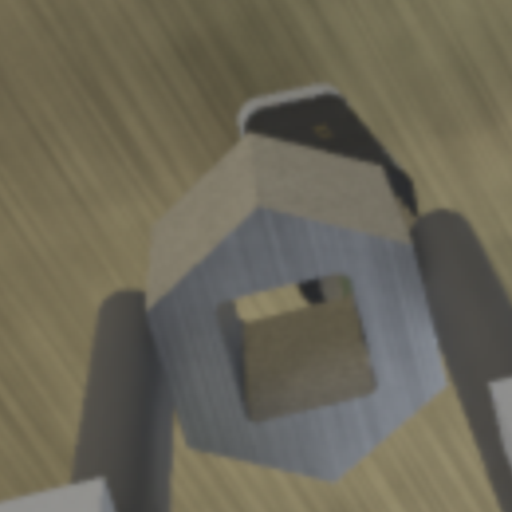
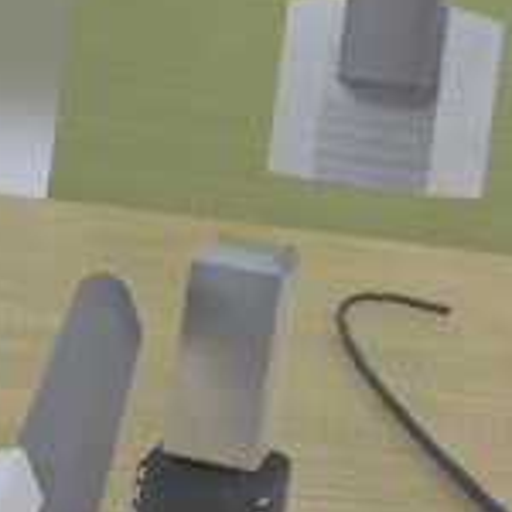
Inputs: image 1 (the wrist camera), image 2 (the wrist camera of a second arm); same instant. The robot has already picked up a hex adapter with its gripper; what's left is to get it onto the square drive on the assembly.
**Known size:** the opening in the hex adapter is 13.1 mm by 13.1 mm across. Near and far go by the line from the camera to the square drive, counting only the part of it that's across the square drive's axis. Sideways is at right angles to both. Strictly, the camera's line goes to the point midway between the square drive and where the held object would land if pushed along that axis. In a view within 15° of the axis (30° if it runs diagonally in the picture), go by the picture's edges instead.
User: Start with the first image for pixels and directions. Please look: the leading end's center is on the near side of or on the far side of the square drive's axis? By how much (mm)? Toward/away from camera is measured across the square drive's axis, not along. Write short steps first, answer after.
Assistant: The first image: leading end at (282, 256), square drive at (402, 313)
The second image: leading end at (372, 186), square drive at (249, 244)
Let g be the gap along the axis, d the offset away from the first image's camera, and s the offset to the right in the first image
s ≈ -9.0 mm
In the first image it looks -12.1 mm out along the axis: 0.4 g + 0.91 d + 0.06 s = -12.1
In the second image it looks 10.4 mm out along the axis: 0.98 g - 0.02 d - 0.18 s = 10.4
Solving: g = 8.6 mm, d = -16.5 mm
Answer: Near side, 16.5 mm
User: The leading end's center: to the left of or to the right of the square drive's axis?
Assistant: Left
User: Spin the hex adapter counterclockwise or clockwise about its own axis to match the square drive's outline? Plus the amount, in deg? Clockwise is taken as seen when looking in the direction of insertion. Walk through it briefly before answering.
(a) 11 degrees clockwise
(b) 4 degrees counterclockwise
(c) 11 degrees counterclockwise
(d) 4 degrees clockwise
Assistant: Across its leading end, its midline runs from (170, 285) to (396, 227)
Matched to the square drive, that would run from (169, 278) to (397, 234)
So it's rolled about 4° counterclockwise
Answer: d
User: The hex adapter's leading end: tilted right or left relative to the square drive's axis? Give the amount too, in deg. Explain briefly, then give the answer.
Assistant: Leading end at (282, 256)
20 mm back along its center line: (294, 330)
If it were straight, that would be at (310, 320)
The difference has a component of 19.4 px left
At about 10.25 px/mm, that's 19.4 / 10.25 = 1.9 mm
Its back end leans asin(1.9 / 20) = 5° that way, so its leading end points right
Answer: Right, 5 degrees
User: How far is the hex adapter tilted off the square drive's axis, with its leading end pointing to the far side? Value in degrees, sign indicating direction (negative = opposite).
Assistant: -1
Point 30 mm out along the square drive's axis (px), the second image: (282, 15)
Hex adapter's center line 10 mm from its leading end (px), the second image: (381, 114)
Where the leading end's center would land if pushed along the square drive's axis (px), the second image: (362, 248)
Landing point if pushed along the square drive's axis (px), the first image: (272, 233)
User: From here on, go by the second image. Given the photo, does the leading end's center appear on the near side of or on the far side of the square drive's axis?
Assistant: Far side
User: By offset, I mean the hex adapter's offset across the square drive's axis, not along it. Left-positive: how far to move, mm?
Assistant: 15.2 mm
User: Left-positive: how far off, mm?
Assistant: -15.2 mm
